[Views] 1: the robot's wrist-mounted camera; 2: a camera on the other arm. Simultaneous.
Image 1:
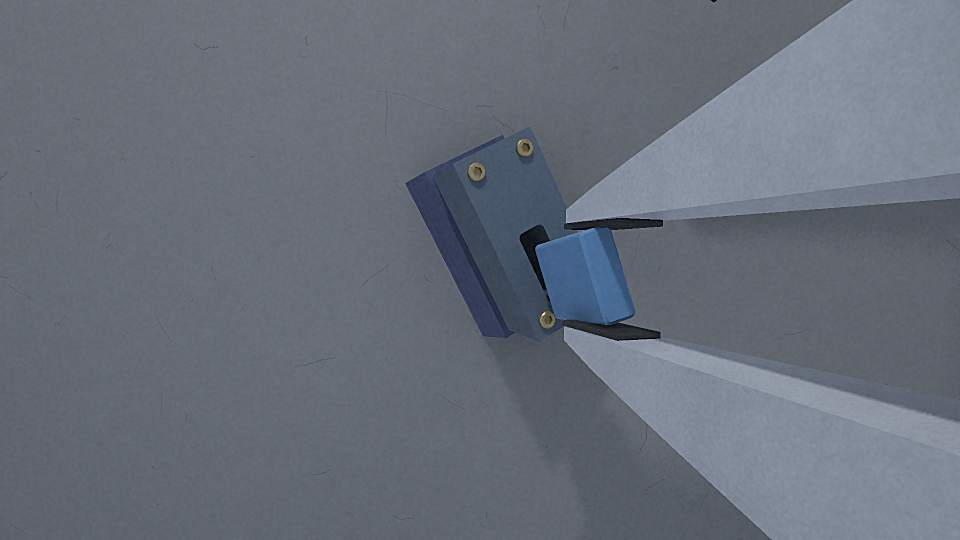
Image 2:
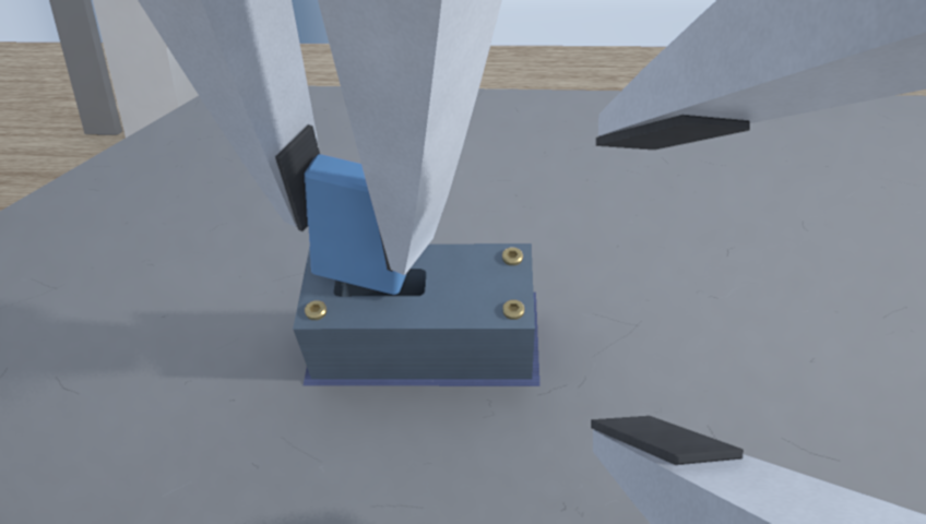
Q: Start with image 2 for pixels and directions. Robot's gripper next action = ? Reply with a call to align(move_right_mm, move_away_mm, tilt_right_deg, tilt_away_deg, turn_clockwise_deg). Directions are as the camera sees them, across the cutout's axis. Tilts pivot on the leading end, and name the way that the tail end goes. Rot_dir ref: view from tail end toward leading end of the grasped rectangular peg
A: align(5.3, -1.8, -9, -2, -12)

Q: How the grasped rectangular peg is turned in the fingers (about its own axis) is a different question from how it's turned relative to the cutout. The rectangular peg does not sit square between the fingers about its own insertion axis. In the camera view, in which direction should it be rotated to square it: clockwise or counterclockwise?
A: Clockwise

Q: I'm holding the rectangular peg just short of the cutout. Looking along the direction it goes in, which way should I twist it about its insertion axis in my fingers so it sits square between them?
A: Clockwise
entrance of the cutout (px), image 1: (545, 263)
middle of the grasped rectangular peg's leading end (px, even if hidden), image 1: (556, 279)
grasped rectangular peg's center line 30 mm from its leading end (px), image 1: (598, 275)
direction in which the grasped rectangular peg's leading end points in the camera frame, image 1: [-0.21, 0.07, 0.97]
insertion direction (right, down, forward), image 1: [-0.33, -0.02, 0.94]
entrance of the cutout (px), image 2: (380, 282)
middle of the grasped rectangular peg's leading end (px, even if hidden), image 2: (358, 274)
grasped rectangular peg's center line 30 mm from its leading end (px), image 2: (359, 192)
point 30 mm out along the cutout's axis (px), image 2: (365, 207)
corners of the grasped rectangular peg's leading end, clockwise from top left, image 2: (323, 254), (403, 274), (395, 294), (313, 273)
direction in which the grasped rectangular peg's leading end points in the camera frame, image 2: [-0.10, 0.68, 0.73]
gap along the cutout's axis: 3.4 mm
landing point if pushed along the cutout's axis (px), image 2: (360, 281)
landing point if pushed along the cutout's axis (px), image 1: (552, 278)

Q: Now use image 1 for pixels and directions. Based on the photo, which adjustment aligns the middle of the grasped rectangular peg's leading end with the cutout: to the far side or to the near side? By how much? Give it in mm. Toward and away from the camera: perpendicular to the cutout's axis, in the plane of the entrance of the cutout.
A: near side, 2.8 mm
